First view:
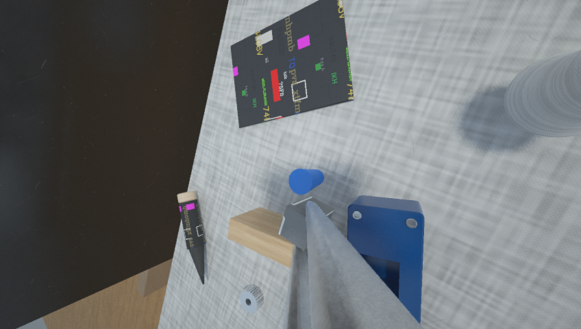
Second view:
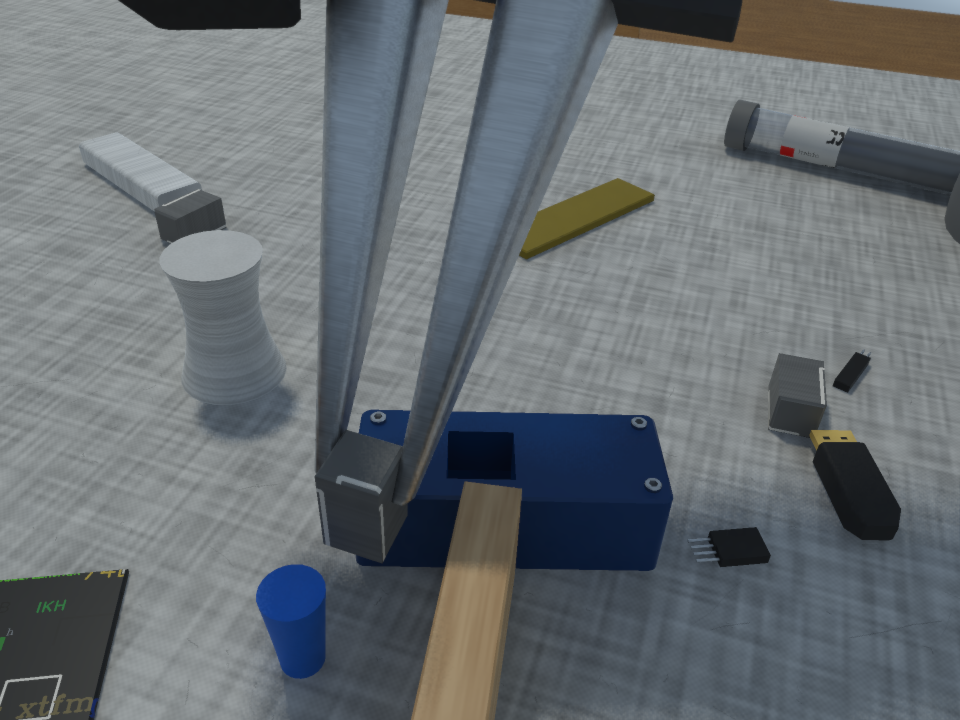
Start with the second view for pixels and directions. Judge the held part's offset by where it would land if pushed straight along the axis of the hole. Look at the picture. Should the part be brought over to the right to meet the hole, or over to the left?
right

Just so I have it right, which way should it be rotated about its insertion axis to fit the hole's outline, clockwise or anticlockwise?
Anticlockwise

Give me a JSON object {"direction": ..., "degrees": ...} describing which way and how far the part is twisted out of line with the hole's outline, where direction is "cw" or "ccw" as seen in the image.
{"direction": "cw", "degrees": 19.3}

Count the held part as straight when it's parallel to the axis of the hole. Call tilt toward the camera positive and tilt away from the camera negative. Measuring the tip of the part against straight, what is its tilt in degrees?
-3.6°

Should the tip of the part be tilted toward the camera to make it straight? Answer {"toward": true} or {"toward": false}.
{"toward": true}

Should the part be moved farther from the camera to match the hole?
Yes
